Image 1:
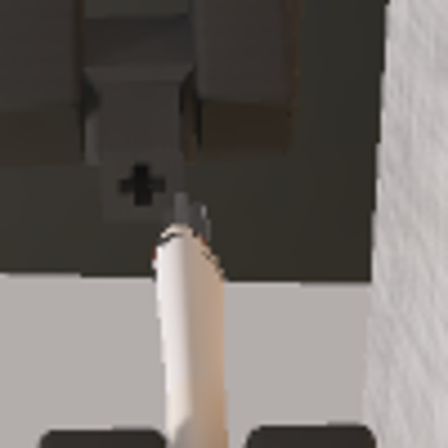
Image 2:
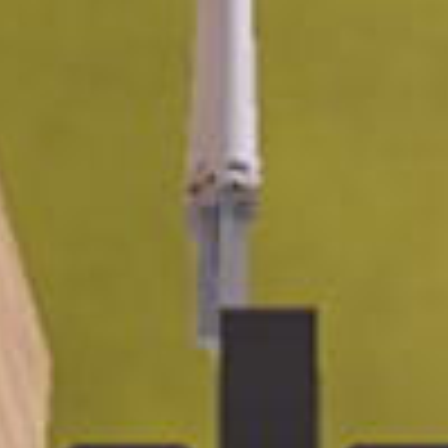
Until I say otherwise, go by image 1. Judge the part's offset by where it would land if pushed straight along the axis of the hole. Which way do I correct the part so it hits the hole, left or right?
left

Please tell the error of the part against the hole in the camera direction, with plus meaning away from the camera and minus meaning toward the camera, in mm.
+2.5 mm

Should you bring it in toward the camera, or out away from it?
In toward the camera
